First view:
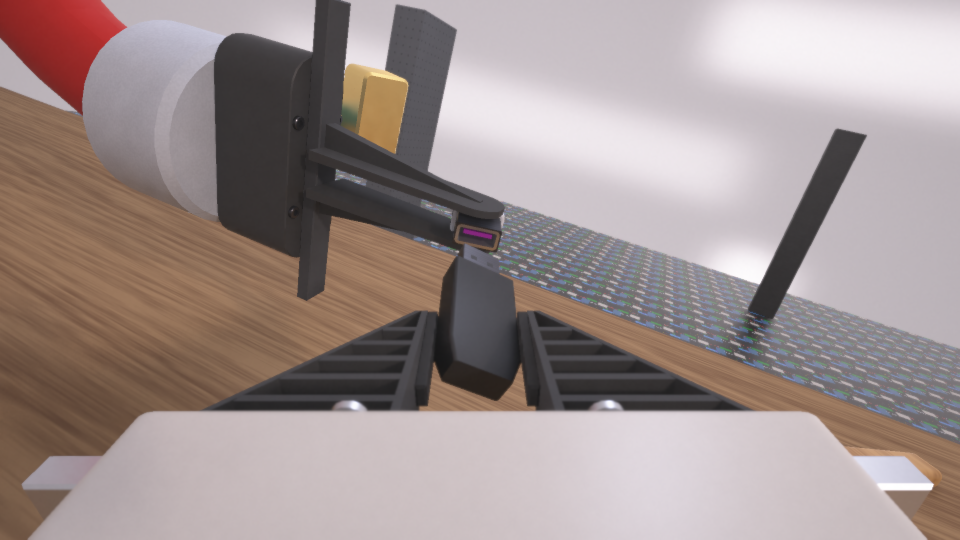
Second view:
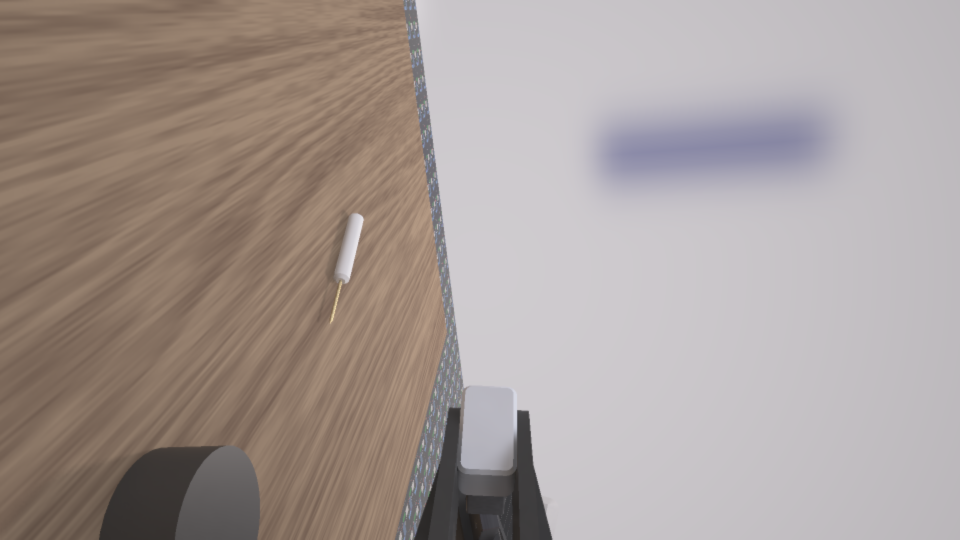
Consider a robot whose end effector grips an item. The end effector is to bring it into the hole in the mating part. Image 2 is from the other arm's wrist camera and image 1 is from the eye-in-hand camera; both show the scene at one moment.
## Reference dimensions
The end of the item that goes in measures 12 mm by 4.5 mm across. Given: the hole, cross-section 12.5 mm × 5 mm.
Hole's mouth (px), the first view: (477, 237)
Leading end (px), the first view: (478, 256)
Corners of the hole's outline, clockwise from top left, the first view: (460, 226), (497, 234), (493, 248), (457, 240)
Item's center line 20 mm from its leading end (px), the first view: (477, 296)
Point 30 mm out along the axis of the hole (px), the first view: (477, 278)
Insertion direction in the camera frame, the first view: [0.00, -0.46, 0.89]
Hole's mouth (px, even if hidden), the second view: (486, 478)
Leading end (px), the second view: (485, 503)
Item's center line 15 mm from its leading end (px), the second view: (476, 523)
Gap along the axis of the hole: 15 mm
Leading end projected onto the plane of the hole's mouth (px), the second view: (486, 476)
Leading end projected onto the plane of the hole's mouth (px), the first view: (478, 237)
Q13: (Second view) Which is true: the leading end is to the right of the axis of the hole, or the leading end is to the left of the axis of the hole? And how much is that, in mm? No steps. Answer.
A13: 0 mm
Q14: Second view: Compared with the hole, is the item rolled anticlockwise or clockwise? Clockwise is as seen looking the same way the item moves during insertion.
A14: Clockwise
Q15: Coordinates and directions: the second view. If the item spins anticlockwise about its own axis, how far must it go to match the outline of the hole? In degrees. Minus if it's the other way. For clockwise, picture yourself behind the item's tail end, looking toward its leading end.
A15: 15
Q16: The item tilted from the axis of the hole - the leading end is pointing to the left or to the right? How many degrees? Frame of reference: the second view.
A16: 8° right
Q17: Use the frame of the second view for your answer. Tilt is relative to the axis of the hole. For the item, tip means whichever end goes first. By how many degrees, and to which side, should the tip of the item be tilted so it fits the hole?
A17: 8° to the left
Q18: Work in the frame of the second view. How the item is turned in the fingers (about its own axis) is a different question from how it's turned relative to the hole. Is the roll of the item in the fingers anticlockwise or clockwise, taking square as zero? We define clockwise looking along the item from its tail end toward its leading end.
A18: Clockwise
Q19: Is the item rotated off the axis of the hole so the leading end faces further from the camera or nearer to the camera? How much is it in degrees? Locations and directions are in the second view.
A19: 1° nearer
